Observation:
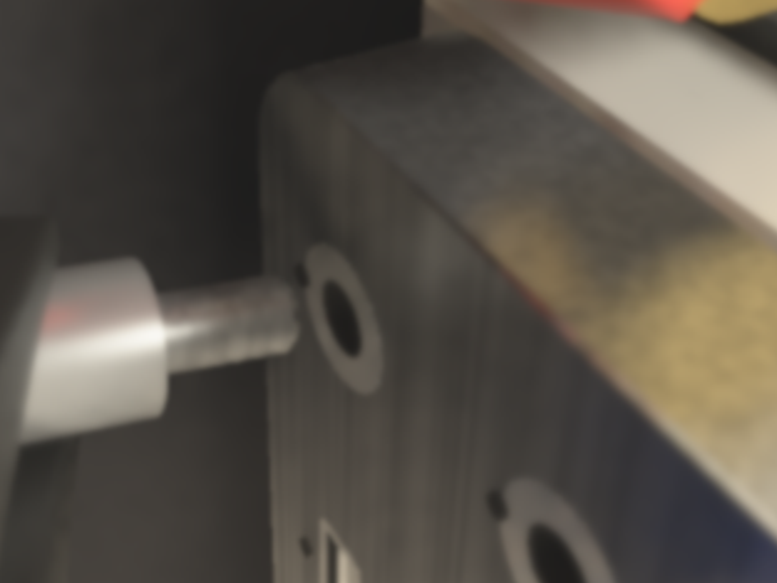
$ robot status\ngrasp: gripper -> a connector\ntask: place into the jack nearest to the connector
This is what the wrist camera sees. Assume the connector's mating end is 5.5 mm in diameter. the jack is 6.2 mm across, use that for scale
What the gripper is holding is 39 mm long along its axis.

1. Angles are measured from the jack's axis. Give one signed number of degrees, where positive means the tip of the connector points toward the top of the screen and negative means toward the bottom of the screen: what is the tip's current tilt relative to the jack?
-9
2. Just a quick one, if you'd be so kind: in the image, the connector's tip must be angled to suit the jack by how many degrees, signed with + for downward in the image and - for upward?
-9°
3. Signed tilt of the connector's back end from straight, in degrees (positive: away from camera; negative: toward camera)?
-2°
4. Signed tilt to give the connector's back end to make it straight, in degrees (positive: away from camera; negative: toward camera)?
+2°
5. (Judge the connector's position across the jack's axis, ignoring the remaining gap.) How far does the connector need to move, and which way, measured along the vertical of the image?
1.8 mm toward the bottom
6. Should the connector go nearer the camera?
No
